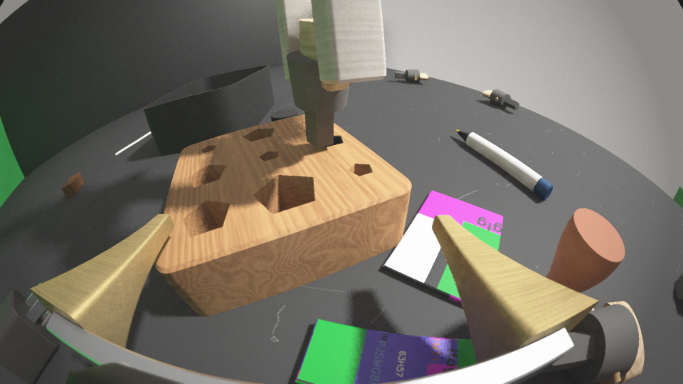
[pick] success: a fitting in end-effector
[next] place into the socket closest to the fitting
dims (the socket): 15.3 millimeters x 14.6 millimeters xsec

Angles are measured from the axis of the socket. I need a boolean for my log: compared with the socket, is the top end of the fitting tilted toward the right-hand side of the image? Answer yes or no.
yes
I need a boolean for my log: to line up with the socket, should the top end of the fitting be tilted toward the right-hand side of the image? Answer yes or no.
no
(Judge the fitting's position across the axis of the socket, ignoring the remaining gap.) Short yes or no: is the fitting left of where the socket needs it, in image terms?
Yes
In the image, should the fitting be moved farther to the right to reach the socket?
Yes
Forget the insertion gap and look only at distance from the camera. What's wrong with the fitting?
Too close to the camera.
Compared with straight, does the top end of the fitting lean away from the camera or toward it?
toward
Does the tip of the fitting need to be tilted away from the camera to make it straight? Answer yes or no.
no
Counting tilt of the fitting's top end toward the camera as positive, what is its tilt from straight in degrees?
7°
